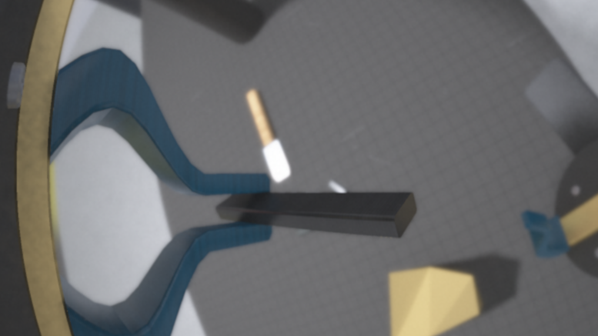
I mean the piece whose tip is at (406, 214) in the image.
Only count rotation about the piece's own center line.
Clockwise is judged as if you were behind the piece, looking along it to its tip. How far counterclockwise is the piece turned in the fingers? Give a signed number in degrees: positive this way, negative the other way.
-27

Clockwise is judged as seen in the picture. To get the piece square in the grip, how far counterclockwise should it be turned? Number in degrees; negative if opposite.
-27
